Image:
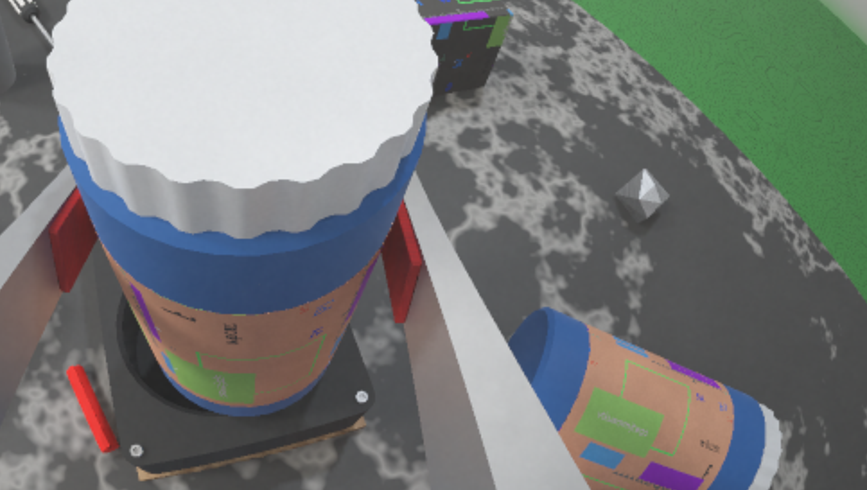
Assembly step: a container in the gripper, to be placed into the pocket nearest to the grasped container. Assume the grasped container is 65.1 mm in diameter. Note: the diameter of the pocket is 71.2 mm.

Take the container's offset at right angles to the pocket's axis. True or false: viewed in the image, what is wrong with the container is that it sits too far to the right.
True

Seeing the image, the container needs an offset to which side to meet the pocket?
The left

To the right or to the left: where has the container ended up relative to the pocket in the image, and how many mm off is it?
To the right, 10.7 mm

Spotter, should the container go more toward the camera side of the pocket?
No
